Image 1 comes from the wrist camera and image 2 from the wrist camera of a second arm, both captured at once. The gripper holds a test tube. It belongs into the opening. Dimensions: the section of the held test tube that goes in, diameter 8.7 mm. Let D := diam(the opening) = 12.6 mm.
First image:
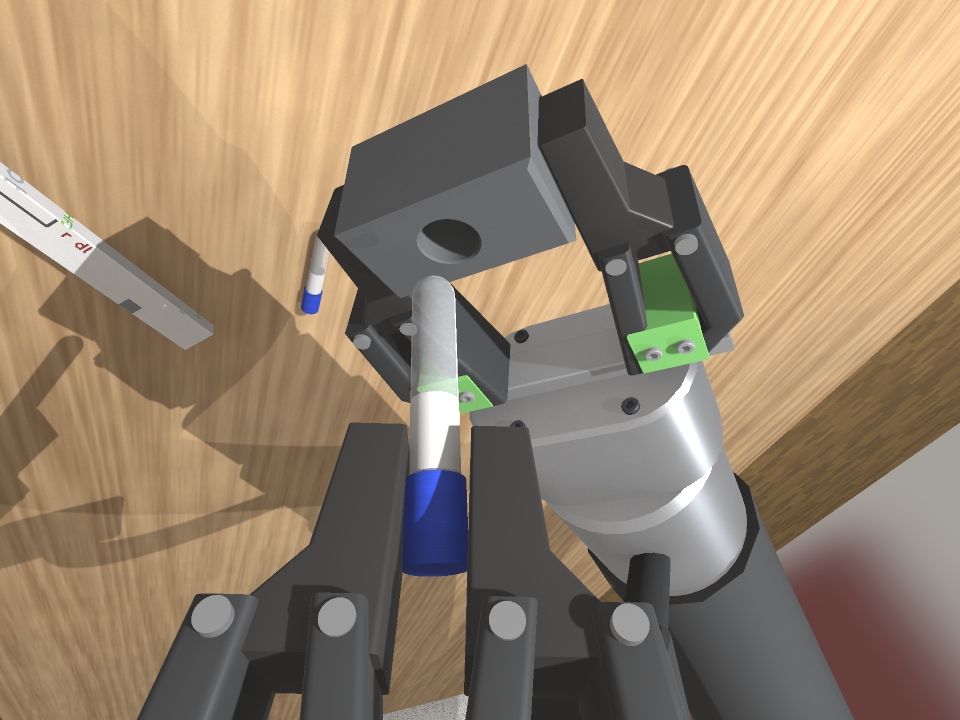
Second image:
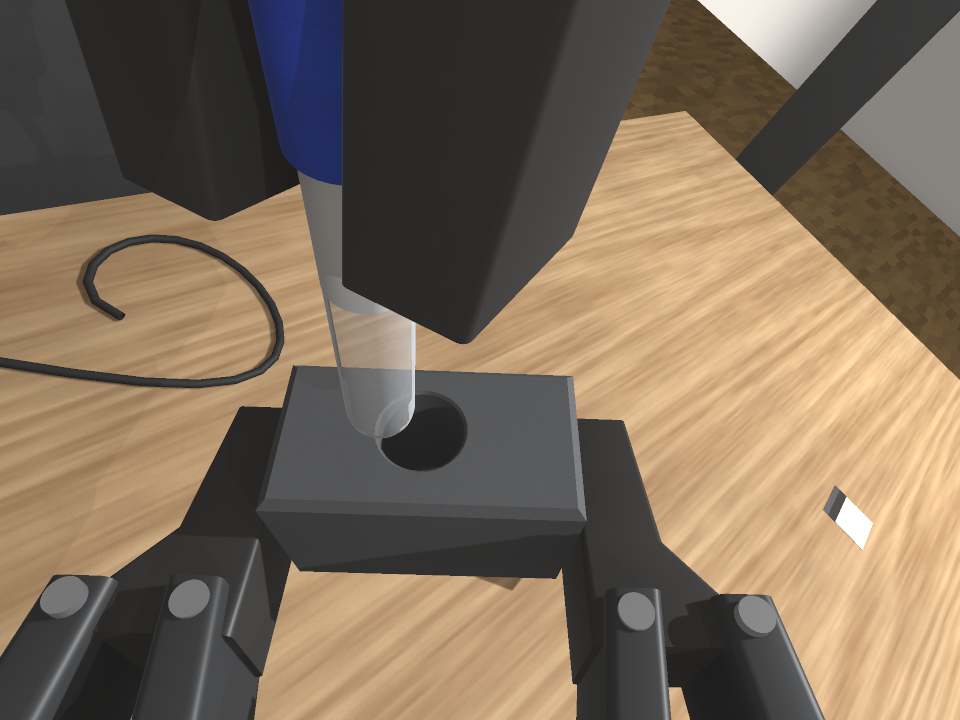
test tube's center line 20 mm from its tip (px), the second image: [373, 329]
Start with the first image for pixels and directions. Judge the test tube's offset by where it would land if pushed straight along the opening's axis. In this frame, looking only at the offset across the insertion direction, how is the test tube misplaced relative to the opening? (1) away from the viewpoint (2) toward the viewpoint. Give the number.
1
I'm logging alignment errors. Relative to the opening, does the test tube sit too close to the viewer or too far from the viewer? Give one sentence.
It sits too far from the viewer.
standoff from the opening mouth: 7 mm
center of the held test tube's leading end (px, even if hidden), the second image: [382, 419]
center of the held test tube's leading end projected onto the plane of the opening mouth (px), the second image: [386, 442]
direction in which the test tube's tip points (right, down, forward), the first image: [-0.05, -0.86, 0.51]
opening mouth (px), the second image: [421, 429]
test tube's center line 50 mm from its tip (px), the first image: [435, 522]
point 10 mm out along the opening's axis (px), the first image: [446, 280]
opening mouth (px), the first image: [449, 242]
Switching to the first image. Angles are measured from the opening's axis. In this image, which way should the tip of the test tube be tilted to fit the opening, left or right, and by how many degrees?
Right, 4 degrees
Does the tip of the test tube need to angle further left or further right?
Further right
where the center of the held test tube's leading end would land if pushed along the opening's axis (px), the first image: [435, 256]
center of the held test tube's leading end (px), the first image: [433, 280]
